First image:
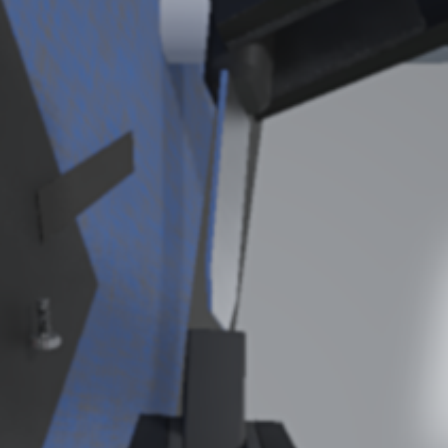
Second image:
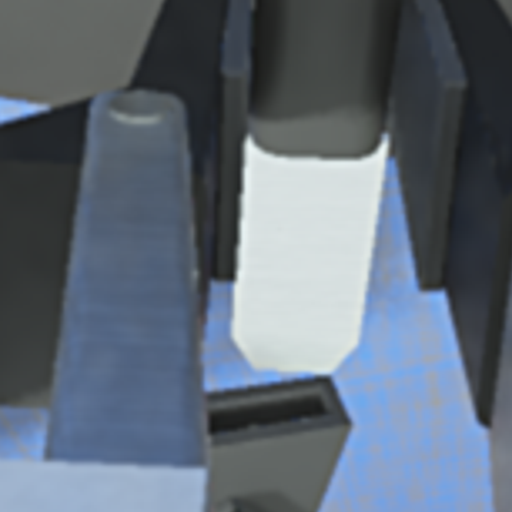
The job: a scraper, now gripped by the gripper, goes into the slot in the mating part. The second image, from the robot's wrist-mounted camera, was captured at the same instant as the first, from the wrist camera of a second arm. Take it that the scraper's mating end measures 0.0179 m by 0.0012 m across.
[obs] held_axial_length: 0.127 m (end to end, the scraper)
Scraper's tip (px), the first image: (218, 321)
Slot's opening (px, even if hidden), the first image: (211, 365)
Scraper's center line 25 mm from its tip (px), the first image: (227, 203)
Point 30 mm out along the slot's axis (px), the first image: (216, 233)
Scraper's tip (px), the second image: (292, 369)
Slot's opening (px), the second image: (263, 410)
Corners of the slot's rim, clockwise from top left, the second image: (194, 409), (320, 390), (329, 412), (202, 432)
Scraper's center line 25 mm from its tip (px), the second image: (302, 259)
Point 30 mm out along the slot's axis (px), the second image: (308, 273)
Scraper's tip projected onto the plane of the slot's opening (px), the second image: (276, 415)
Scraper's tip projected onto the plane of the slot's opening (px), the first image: (217, 369)
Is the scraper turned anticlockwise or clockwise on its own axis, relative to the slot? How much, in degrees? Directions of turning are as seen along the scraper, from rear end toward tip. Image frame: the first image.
20° clockwise
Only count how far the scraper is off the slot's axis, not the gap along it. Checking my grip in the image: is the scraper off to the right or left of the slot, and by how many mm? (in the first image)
Right, 1.0 mm
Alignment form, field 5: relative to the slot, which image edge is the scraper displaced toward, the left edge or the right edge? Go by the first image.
Right edge
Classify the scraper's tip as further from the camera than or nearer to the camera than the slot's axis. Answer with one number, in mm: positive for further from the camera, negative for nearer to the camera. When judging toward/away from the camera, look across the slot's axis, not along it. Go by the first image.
1.9
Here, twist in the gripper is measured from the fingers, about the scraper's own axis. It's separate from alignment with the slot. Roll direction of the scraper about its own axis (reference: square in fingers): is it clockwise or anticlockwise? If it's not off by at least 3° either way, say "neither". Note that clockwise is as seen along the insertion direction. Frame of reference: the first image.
neither
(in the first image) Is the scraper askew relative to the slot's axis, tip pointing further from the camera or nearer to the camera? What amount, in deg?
11° further
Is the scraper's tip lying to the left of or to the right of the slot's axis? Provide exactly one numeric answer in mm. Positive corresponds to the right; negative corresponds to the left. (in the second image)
2.2
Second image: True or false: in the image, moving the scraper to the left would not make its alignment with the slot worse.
True
